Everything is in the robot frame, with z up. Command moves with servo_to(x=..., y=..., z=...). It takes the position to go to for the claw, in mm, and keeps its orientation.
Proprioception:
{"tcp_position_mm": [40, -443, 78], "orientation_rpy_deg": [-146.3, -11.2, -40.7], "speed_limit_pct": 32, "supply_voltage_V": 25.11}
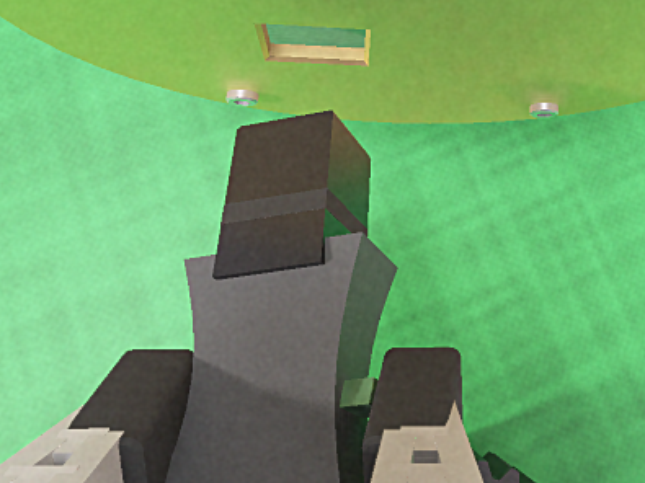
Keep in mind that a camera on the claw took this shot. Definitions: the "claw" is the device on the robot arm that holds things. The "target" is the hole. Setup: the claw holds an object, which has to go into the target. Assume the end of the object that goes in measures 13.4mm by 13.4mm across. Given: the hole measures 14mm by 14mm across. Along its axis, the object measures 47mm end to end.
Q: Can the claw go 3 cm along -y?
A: servo_to(x=40, y=-473, z=78)

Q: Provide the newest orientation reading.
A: [-146.3, -11.2, -40.7]
